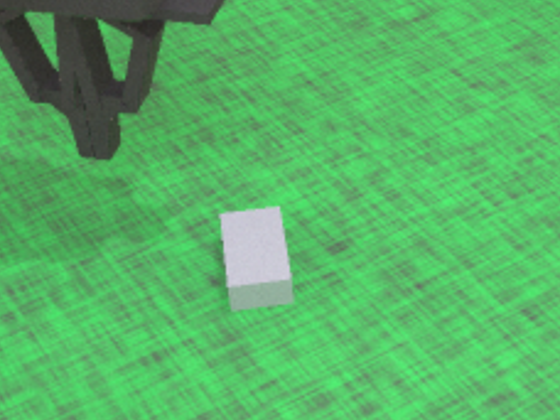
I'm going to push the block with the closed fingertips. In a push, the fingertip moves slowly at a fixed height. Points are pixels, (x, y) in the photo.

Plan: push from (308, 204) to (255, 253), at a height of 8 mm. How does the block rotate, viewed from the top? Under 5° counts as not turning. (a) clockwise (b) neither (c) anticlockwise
c
